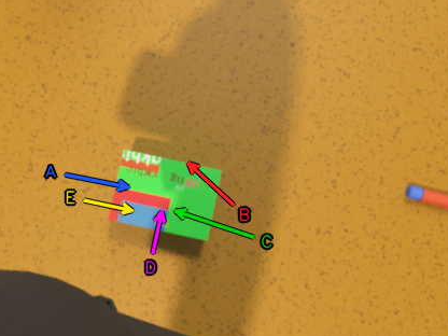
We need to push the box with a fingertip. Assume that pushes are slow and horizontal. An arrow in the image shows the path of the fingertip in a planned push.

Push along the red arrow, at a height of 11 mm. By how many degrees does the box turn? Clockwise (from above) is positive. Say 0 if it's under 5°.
-32
